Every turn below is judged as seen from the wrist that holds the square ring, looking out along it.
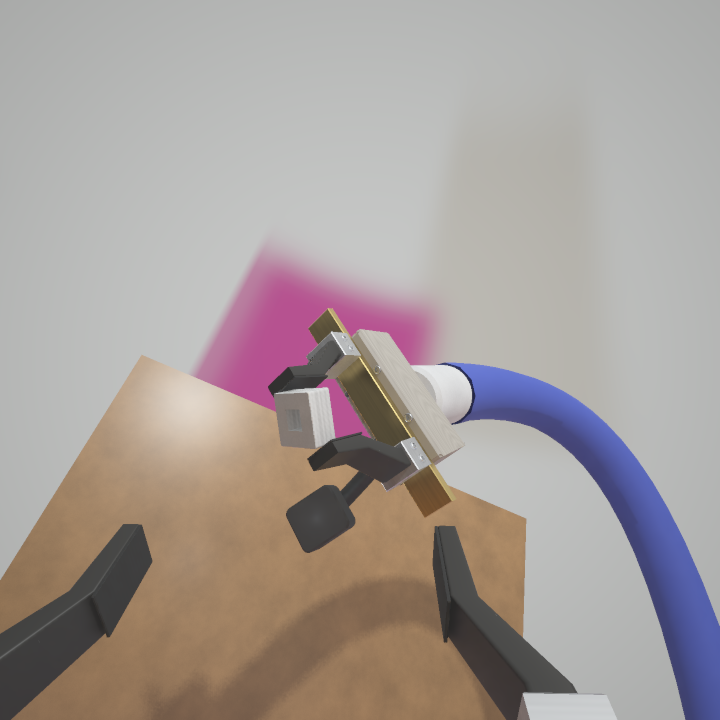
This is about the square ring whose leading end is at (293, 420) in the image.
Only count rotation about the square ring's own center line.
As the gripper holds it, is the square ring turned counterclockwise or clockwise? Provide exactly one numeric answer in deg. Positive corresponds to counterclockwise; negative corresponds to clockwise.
32.0

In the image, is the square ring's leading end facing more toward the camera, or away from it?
toward
